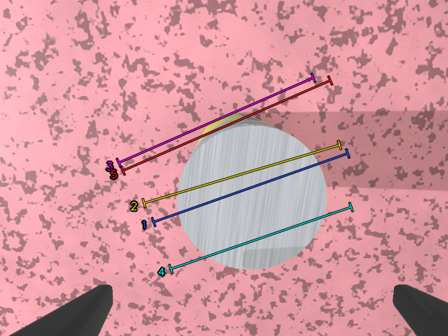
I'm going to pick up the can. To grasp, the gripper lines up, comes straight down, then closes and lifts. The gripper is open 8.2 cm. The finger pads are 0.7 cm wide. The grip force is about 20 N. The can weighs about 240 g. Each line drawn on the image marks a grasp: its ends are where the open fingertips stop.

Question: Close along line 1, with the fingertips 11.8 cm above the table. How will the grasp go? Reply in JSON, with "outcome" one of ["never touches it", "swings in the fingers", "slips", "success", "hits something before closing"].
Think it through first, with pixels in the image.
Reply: Open fingertips: [153, 221] and [347, 153]
Way in: clear.
The fingers overlap it by 1.6 cm from their tips.
Width at the pads: 5.2 cm
Once gripped, the pads press on it head-on.
Weight: about 240 g
Center of mass: [240, 165], 0.1 cm horizontally from the middle of where it's gripped
The pads can hold that.
Answer: {"outcome": "success"}
